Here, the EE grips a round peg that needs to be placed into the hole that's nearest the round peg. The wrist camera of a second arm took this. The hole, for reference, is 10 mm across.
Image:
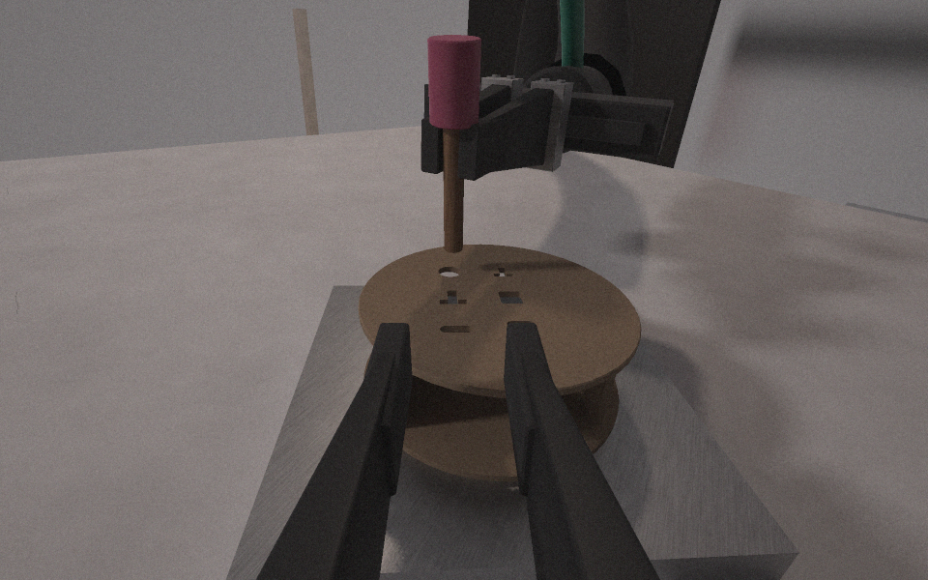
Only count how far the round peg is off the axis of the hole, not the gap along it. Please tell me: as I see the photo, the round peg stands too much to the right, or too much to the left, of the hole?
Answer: Too much to the right
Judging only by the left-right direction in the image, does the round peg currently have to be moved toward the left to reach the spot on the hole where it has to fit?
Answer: Yes
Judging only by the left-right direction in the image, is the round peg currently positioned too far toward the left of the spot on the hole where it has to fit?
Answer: No
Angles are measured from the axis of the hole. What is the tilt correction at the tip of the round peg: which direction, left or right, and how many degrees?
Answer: Left, 2°
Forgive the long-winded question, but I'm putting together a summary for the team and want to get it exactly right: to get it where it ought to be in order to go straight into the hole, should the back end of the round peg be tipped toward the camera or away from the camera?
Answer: Away
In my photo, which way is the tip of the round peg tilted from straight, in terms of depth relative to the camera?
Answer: Away from the camera
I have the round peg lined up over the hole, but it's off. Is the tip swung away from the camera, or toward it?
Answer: Away from the camera.
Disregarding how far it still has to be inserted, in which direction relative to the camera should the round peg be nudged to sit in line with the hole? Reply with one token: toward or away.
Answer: toward
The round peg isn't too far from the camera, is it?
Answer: Yes, it is.
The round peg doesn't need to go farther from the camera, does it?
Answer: No, it doesn't.
